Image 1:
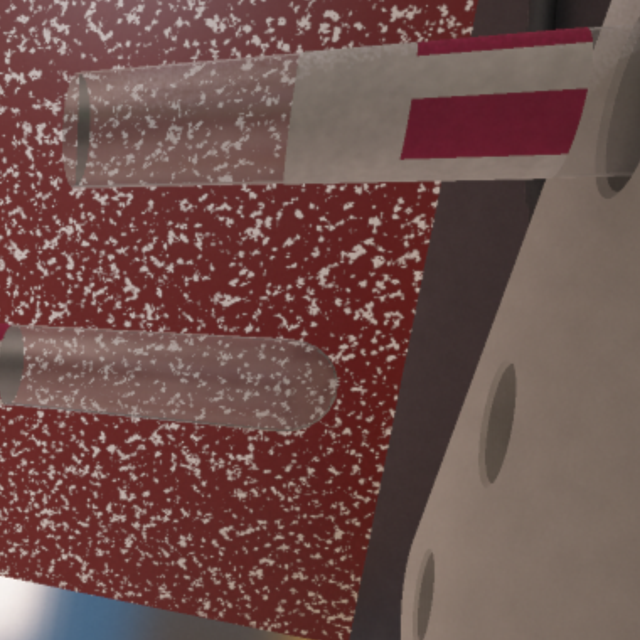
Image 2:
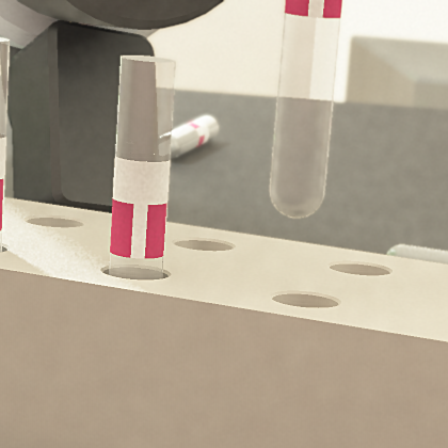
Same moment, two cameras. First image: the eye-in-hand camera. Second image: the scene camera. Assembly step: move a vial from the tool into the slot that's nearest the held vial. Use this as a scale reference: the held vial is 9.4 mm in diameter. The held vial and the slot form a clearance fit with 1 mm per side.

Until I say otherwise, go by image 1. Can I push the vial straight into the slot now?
No. Move the vial 2.0 mm down in the image and 2.8 mm away from the camera. Then push it straight in.
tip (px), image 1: [336, 389]
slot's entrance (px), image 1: [496, 423]
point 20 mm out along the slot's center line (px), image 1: [262, 402]
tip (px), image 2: [294, 217]
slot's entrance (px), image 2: [305, 299]
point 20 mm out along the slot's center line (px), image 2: [315, 182]
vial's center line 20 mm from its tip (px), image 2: [305, 98]
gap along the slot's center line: 13.6 mm
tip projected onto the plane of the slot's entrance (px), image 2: [288, 295]
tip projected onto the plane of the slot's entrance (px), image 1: [506, 403]
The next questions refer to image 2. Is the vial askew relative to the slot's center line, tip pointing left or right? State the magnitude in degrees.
0.3 degrees left
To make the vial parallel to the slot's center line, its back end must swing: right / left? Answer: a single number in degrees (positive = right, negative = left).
-0.3
